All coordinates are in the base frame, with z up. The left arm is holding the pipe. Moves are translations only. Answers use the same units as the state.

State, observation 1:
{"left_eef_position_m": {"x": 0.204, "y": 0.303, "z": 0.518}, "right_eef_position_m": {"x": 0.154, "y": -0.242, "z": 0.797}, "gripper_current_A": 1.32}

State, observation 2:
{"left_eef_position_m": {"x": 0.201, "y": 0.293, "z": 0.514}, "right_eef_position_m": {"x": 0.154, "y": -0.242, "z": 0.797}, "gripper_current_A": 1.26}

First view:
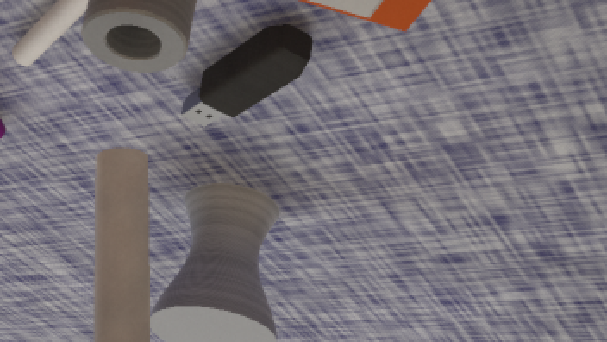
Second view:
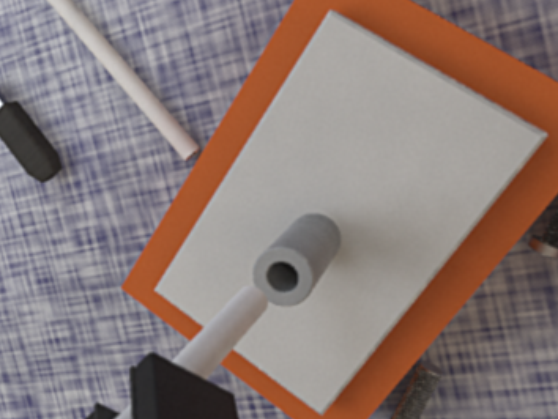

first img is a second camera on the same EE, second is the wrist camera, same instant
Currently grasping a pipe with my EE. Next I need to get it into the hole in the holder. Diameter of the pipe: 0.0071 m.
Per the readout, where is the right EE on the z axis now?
0.797 m
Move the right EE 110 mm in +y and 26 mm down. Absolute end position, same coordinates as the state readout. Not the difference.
{"x": 0.154, "y": -0.132, "z": 0.771}
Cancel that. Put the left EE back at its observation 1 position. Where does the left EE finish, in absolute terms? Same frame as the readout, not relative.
{"x": 0.204, "y": 0.303, "z": 0.518}
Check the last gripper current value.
1.26 A
